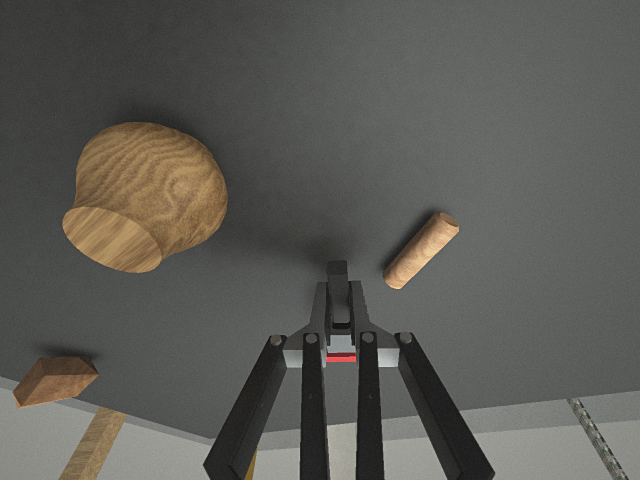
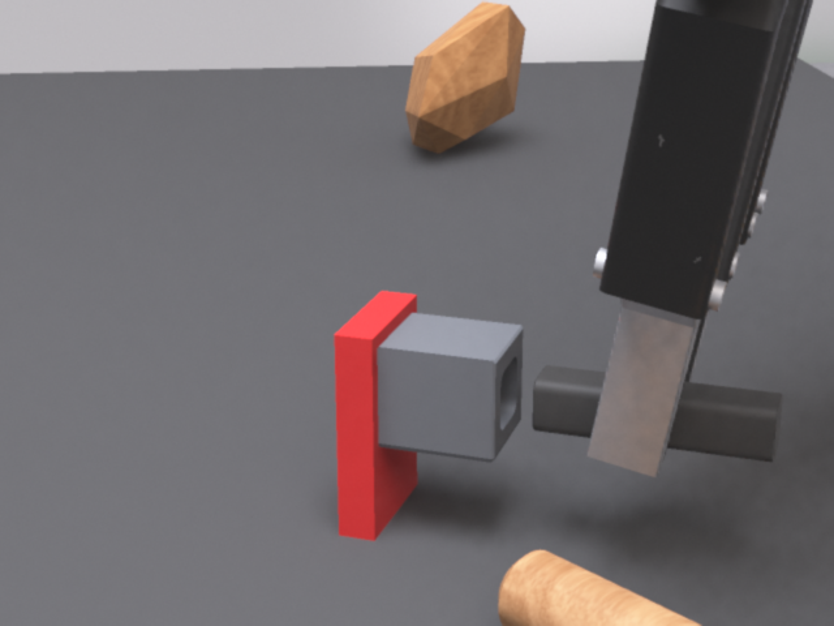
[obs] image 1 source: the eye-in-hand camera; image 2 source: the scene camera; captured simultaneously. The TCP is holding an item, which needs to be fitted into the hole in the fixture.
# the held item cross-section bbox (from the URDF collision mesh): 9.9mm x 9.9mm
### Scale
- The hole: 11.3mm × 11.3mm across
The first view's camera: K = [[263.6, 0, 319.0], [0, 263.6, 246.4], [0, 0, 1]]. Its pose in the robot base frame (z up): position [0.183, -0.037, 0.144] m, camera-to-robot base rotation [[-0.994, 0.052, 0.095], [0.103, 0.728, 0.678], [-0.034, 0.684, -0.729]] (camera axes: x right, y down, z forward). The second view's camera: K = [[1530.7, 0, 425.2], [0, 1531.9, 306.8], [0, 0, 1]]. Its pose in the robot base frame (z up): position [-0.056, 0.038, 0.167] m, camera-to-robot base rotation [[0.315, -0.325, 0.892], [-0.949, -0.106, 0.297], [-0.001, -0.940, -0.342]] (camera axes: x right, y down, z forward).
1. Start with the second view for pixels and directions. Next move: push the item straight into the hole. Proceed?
Yes. It's lined up and straight, so guide it straight in.

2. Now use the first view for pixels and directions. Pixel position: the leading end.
x=341, y=315

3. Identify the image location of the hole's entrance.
x=341, y=320

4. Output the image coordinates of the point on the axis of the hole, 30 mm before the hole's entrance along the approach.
x=338, y=289

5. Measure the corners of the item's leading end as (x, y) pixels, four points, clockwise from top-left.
x=332, y=308, x=349, y=308, x=350, y=322, x=332, y=323

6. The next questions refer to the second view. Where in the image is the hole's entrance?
x=508, y=392

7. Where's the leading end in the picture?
x=539, y=397

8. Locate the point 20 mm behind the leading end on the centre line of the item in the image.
x=651, y=411

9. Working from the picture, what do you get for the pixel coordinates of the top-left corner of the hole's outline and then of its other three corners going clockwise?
x=517, y=352, x=516, y=409, x=499, y=434, x=500, y=375

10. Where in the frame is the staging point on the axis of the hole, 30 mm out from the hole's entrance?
x=676, y=414

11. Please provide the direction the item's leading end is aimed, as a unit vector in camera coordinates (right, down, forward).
[-0.95, -0.11, 0.30]

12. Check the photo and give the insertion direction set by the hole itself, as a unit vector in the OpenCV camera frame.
[-0.95, -0.11, 0.30]

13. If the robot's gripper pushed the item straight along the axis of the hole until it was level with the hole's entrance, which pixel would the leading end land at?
x=508, y=393

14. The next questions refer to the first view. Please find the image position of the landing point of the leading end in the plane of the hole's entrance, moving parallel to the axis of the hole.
x=341, y=320

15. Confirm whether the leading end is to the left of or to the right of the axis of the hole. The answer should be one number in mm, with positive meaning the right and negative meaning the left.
0
